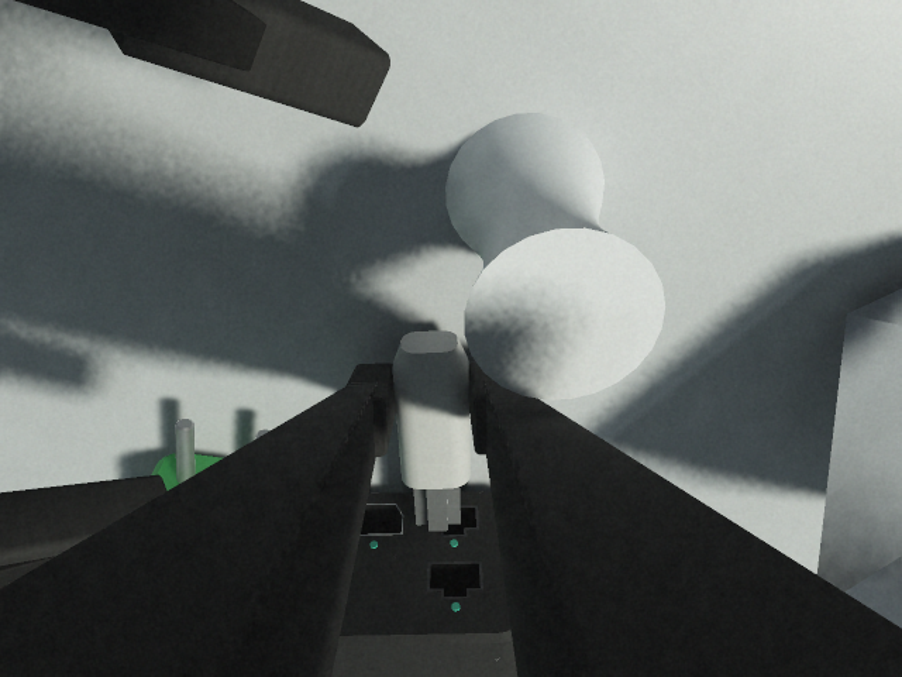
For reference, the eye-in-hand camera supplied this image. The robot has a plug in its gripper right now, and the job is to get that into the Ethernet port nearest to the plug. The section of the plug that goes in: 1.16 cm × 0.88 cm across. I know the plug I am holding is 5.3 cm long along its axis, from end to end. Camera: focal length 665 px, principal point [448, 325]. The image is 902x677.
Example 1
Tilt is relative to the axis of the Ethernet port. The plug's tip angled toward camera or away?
toward
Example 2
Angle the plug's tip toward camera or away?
away
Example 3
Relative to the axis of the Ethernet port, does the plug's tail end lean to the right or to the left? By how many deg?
left, 1°
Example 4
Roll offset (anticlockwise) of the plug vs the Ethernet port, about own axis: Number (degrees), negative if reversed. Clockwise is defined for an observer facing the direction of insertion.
0
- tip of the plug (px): [438, 515]
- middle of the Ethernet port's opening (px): [453, 517]
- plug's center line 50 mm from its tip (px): [430, 354]
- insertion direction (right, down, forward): [0.01, 0.85, 0.53]
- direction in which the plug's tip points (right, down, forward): [0.03, 0.87, 0.49]
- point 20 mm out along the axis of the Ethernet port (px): [452, 461]
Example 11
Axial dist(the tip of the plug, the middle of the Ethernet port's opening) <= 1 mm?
yes
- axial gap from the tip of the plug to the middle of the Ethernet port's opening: 0.4 mm
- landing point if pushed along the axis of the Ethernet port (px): [438, 516]
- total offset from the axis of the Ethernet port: 3.9 mm
